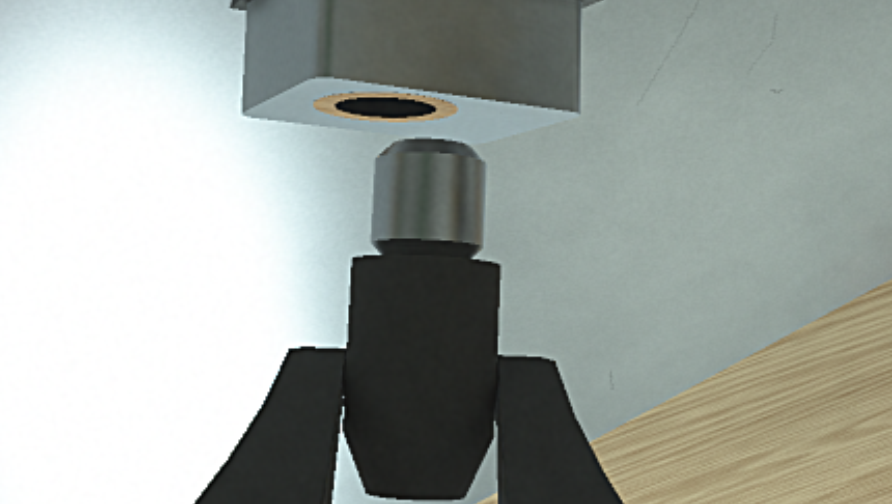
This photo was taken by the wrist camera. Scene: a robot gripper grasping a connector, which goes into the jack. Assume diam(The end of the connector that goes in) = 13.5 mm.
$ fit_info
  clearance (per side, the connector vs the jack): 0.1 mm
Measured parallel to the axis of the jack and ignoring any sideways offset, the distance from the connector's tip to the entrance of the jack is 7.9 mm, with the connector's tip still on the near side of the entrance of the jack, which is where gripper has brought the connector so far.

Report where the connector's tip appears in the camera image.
(431, 146)
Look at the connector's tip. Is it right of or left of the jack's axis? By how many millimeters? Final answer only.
right, 6.0 mm
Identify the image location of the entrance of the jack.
(385, 107)
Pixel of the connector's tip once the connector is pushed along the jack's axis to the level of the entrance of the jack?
(433, 81)
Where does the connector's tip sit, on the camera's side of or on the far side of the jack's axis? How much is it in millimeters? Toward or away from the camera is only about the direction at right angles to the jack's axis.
camera's side, 16.6 mm
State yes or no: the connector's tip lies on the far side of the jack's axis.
no
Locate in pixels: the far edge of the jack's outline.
(386, 117)
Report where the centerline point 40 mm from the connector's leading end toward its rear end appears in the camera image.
(415, 487)
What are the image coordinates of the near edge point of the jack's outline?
(385, 96)
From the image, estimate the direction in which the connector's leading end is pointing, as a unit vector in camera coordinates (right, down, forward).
[0.04, -0.99, 0.14]
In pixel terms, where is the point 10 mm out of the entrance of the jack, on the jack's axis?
(383, 181)
